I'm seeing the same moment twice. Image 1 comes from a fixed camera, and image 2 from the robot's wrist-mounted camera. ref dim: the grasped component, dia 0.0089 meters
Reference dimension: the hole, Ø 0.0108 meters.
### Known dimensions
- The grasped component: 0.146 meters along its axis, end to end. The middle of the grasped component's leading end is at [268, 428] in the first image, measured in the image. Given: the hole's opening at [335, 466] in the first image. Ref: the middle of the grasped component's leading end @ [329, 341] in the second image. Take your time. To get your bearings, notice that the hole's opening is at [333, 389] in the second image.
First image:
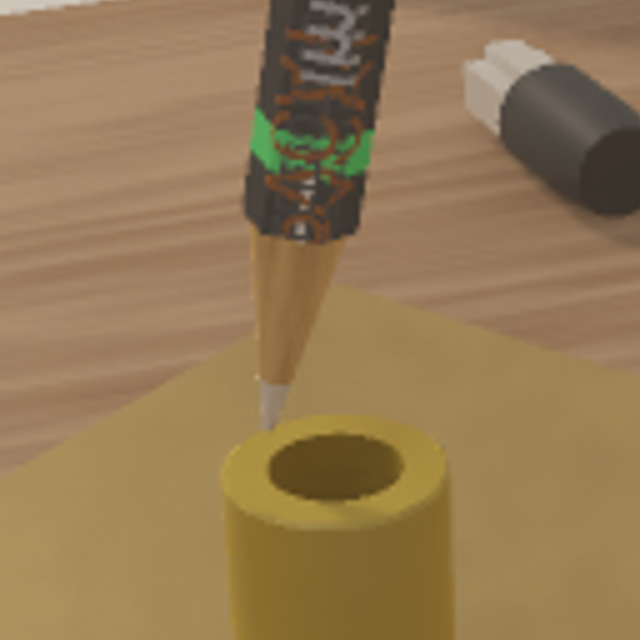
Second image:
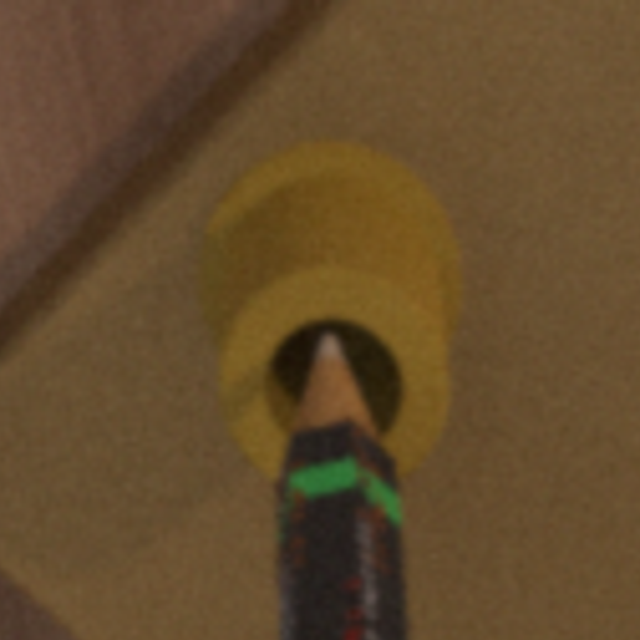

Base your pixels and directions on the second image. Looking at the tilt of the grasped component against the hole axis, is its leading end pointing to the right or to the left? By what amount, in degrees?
left, 1°
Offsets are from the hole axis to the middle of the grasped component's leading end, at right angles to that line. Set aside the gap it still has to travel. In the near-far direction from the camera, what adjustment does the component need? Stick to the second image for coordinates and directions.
Move it farther from the camera.
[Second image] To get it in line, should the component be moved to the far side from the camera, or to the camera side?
To the far side from the camera, 5.1 mm.
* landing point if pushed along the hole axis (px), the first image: [271, 475]
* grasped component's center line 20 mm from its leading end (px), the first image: [304, 190]
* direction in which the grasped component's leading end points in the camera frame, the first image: [-0.11, 0.90, 0.43]
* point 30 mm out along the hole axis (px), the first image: [317, 110]
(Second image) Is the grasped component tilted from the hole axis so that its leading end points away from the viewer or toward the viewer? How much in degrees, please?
toward, 11°
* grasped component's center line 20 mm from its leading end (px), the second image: [336, 492]
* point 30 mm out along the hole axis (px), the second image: [338, 546]
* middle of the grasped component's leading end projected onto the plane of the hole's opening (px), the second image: [328, 322]
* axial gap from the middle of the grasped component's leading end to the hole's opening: 4.1 mm
